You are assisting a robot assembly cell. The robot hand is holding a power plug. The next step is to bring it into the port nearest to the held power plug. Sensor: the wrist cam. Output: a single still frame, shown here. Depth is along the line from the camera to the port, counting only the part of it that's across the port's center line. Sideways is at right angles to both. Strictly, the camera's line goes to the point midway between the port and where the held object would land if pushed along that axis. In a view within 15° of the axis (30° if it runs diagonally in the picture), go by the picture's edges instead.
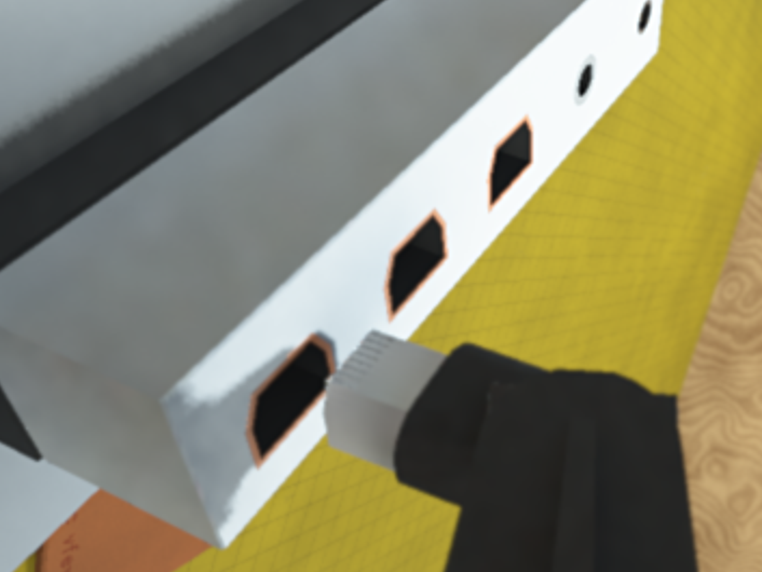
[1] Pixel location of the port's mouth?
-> [291, 394]
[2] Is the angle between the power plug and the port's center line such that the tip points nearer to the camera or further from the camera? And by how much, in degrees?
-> Nearer, 2°
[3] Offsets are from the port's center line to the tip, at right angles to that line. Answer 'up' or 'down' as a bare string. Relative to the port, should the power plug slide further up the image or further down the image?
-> down
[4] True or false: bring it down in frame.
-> True
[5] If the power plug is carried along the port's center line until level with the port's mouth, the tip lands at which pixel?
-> [319, 365]
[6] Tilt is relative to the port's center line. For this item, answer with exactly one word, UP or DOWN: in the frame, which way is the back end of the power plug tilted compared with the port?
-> UP
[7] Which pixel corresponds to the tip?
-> [354, 380]
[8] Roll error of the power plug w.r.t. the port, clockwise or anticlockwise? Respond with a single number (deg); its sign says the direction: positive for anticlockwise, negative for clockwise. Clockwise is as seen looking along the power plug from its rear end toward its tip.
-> -1
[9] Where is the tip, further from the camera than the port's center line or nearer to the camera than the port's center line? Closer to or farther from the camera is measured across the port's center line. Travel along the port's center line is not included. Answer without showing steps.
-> Further
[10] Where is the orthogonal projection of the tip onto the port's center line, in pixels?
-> [326, 409]
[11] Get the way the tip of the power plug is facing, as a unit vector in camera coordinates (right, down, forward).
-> [-0.93, -0.29, 0.22]
